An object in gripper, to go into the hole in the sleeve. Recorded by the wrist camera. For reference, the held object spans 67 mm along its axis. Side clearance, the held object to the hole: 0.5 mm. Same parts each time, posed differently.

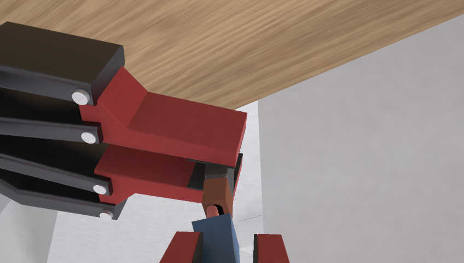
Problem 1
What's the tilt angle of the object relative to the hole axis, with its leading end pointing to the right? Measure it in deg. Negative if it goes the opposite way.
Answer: -10
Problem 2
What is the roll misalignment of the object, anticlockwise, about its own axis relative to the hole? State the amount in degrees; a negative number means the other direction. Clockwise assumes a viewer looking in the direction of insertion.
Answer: 0
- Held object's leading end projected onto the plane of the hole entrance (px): [213, 212]
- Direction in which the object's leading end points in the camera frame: [-0.15, -0.59, 0.79]
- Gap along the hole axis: 0.4 mm

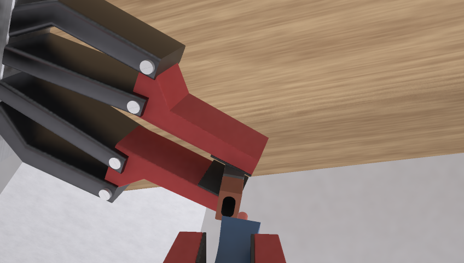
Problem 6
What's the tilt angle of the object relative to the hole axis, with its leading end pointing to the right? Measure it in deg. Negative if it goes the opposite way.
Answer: 3
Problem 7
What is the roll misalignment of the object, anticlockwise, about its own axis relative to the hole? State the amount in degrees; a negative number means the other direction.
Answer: 3
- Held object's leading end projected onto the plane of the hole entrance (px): [243, 203]
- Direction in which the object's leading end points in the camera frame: [0.14, -0.47, 0.87]
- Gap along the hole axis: 8.8 mm

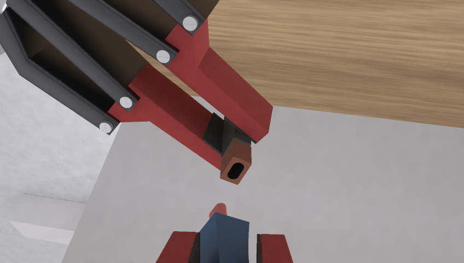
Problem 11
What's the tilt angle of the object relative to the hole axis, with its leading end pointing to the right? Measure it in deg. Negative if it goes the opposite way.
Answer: -6
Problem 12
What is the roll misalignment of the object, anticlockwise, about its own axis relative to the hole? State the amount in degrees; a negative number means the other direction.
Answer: -4
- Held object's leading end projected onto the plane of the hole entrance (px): [220, 157]
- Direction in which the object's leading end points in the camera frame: [-0.09, -0.64, 0.76]
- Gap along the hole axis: 23.8 mm
